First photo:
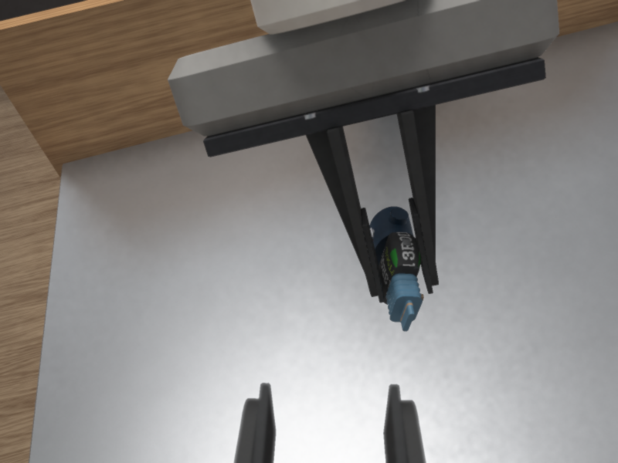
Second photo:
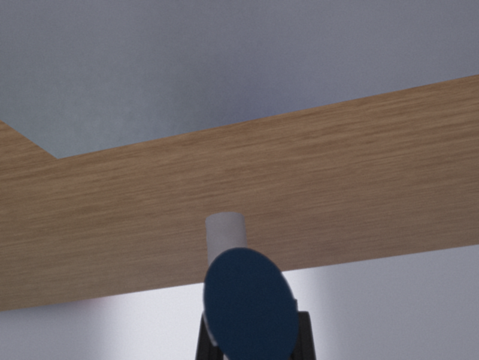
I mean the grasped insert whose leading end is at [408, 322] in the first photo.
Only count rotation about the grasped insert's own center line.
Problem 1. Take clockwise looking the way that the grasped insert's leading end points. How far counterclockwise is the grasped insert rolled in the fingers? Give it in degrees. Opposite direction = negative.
21

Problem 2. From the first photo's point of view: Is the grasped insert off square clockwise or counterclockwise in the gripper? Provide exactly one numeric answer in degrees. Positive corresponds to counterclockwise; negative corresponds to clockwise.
-21

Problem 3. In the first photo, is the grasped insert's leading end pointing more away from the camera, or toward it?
toward

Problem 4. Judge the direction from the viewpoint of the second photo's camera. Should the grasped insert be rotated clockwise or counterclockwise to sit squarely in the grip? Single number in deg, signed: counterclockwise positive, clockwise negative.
-21

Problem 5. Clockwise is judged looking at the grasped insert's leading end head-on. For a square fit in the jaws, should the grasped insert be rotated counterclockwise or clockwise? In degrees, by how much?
counterclockwise, 21 degrees
